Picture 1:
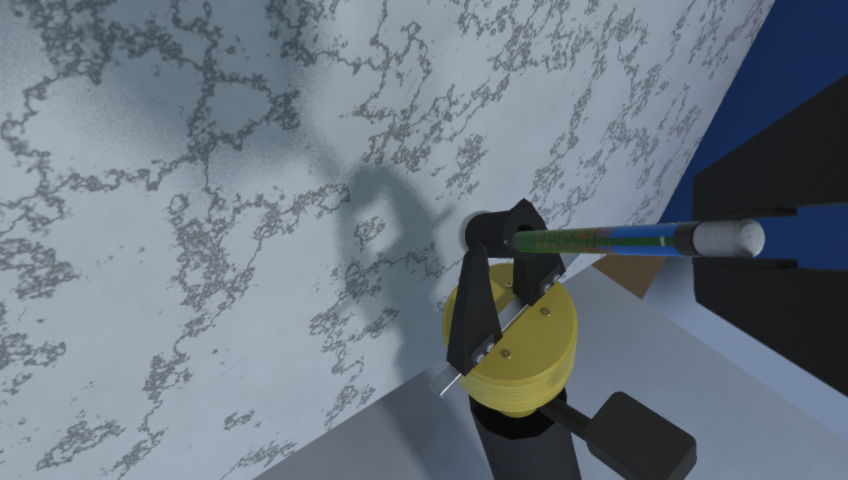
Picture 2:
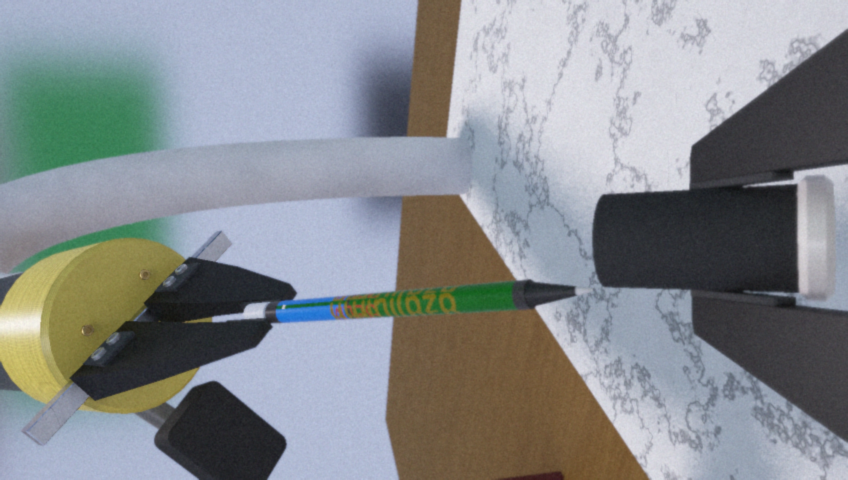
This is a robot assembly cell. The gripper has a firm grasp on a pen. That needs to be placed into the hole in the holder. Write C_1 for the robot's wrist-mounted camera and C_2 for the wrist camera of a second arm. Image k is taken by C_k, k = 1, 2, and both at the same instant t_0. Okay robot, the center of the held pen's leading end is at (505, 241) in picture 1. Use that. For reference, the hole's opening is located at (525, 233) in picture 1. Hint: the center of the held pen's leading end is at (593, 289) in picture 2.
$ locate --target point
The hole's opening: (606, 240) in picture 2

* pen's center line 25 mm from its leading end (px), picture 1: (530, 241)
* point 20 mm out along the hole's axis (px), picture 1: (552, 232)
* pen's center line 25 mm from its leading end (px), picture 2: (501, 296)
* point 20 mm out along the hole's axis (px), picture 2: (523, 241)
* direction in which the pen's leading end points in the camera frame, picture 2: [0.79, -0.12, -0.60]
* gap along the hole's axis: 4.5 mm
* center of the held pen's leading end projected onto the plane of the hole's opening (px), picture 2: (613, 290)
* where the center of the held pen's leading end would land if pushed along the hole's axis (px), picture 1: (499, 242)
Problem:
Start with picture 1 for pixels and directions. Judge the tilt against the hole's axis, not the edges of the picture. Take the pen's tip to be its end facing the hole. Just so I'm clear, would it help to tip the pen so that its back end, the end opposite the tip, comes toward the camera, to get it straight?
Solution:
No
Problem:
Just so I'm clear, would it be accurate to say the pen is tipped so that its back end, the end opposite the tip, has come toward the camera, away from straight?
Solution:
Yes
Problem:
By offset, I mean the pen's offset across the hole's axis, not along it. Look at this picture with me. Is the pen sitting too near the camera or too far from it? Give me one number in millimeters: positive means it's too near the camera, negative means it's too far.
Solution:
+12.3 mm
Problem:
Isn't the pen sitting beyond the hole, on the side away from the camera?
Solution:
No
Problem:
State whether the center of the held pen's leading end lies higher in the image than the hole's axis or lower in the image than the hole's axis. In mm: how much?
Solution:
3.1 mm lower
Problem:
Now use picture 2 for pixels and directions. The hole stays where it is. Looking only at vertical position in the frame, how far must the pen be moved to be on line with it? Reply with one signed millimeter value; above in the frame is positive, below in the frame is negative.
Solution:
+11.3 mm
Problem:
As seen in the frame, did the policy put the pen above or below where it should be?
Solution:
Below
